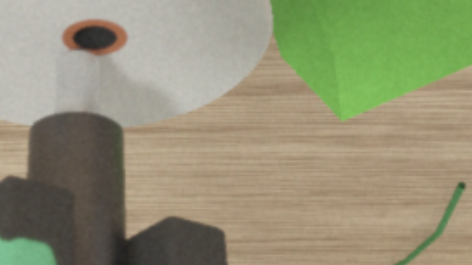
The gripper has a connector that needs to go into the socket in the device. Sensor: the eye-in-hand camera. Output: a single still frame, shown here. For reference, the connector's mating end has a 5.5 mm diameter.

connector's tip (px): (77,56)
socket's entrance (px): (94,37)
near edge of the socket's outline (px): (95,25)
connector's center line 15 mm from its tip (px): (75,165)
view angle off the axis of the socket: 56°
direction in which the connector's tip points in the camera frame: [0.00, -0.81, 0.58]
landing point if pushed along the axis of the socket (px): (77,46)

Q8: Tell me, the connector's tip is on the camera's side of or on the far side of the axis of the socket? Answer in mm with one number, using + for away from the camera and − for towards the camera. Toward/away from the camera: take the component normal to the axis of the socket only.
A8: 2.0
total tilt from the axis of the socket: 0°
